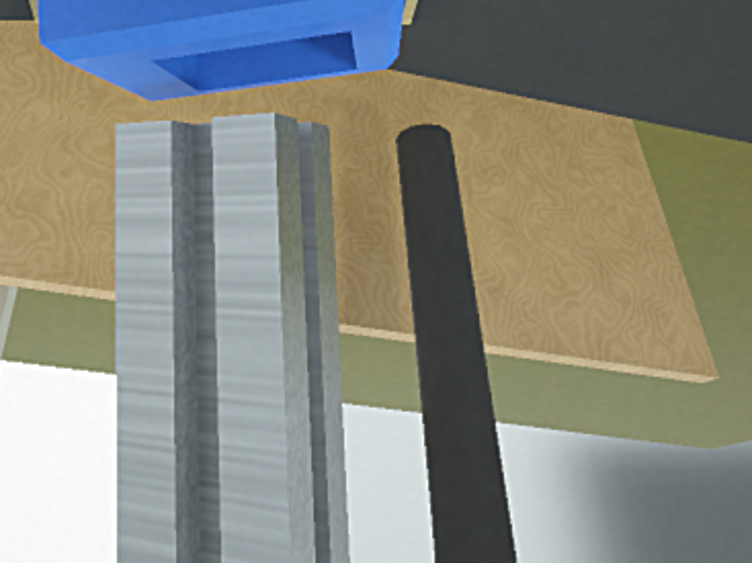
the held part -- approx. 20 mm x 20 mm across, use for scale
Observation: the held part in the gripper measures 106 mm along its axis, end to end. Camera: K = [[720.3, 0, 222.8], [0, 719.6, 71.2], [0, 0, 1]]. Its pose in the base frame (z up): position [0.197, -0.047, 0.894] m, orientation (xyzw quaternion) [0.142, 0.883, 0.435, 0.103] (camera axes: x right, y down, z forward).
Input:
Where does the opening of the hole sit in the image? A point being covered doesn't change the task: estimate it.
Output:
(263, 65)
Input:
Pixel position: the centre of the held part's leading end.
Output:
(228, 125)
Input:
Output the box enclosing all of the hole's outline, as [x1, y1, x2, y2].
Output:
[150, 30, 357, 91]
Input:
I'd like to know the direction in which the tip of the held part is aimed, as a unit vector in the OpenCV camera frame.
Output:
[-0.02, -0.99, 0.17]
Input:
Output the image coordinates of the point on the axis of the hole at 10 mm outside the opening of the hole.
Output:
(273, 148)
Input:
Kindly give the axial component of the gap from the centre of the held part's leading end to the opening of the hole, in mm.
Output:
6.0 mm
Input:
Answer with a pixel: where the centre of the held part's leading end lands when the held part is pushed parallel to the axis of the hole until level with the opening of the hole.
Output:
(223, 78)
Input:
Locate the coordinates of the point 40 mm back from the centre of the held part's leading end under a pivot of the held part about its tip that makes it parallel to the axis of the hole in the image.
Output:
(264, 474)
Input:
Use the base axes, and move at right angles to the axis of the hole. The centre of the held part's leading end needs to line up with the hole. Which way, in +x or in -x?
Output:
-x
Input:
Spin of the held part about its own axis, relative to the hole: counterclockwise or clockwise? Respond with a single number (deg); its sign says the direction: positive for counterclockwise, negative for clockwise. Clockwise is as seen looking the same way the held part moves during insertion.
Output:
13
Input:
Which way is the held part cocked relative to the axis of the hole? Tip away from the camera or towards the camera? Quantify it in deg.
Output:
towards, 2°
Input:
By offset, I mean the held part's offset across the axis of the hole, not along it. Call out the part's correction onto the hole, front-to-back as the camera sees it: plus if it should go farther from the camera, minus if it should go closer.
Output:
-5.0 mm
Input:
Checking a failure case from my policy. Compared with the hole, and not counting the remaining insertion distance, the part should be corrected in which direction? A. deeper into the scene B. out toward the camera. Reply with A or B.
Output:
B
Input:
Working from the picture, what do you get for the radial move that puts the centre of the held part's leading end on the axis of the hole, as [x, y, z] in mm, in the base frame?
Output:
[-6.3, -3.0, 1.5]
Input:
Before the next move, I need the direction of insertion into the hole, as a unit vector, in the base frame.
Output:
[0.00, -0.45, -0.89]
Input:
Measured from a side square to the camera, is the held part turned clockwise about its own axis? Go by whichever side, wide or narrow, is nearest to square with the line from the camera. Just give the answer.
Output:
no
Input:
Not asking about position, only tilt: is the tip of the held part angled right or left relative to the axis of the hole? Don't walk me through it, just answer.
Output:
right
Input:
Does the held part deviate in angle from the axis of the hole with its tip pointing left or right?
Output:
right
